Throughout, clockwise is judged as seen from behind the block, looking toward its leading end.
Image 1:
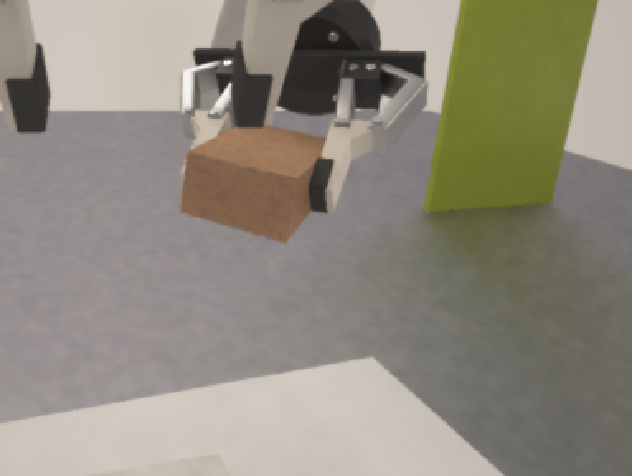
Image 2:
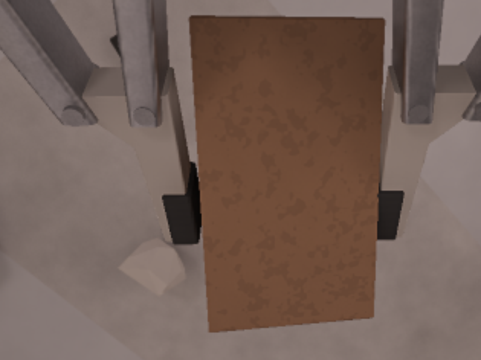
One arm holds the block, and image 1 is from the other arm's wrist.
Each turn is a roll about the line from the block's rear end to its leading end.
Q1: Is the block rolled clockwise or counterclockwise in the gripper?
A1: Counterclockwise
